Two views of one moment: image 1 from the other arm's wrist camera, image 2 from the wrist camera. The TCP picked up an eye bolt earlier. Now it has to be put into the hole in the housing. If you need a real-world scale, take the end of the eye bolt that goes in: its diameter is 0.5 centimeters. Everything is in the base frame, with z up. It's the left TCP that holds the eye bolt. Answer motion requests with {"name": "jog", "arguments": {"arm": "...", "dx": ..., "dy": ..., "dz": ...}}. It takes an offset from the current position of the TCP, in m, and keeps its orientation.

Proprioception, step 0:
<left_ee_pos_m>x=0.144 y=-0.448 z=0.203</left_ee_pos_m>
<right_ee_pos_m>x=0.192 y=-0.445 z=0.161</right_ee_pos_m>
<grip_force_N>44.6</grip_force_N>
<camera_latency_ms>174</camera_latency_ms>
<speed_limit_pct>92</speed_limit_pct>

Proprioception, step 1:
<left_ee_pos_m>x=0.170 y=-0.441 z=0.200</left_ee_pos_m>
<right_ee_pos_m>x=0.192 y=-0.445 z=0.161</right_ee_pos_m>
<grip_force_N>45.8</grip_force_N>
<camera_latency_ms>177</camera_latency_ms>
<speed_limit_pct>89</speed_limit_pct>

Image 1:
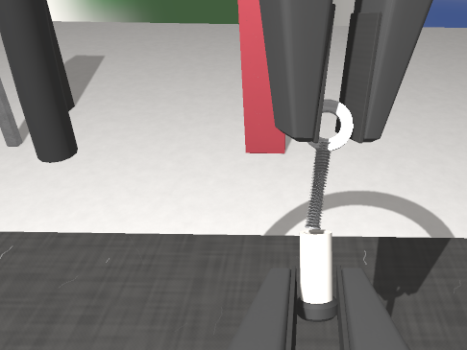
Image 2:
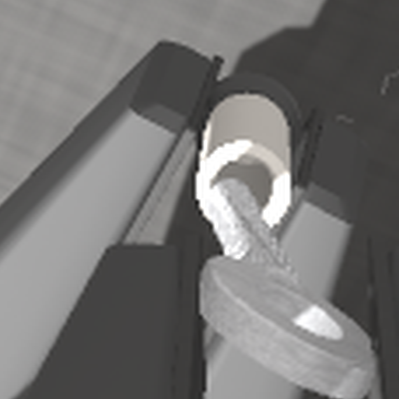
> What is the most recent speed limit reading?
89%
